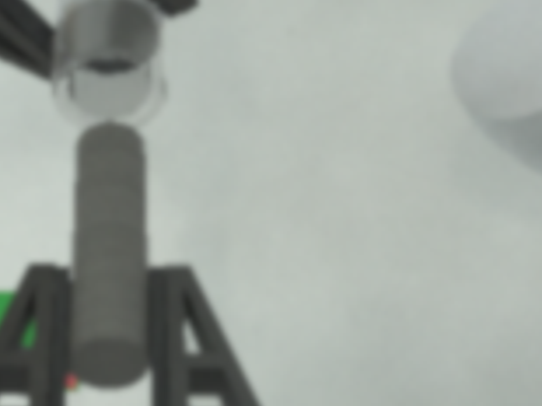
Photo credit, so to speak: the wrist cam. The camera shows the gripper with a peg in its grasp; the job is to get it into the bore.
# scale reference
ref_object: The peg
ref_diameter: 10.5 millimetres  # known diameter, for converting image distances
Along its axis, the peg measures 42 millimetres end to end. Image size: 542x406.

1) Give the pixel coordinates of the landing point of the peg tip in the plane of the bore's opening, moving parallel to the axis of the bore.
(110, 115)
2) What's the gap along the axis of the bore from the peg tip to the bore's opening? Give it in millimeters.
7.4 mm
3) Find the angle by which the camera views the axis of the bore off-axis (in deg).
41
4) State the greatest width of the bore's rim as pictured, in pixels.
81
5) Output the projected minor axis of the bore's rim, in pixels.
62
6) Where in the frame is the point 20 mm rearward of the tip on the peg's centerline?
(109, 243)
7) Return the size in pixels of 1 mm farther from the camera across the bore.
5.2
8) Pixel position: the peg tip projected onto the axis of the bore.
(109, 126)
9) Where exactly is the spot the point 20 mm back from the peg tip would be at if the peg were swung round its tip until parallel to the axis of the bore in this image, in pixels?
(110, 248)
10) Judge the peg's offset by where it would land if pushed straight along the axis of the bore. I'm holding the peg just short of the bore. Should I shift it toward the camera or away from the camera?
I should shift it toward the camera.
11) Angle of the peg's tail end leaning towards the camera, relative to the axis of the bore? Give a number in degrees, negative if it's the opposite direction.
3
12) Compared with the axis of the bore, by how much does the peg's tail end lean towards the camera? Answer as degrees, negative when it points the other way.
3
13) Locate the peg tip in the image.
(110, 148)
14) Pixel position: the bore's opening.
(109, 93)
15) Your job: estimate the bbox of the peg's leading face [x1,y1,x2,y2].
[75, 121, 145, 175]
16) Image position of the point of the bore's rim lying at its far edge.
(109, 123)
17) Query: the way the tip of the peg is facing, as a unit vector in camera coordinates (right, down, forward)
[0.01, -0.75, 0.66]
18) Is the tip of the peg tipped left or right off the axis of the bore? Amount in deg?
0°
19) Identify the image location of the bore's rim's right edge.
(150, 93)
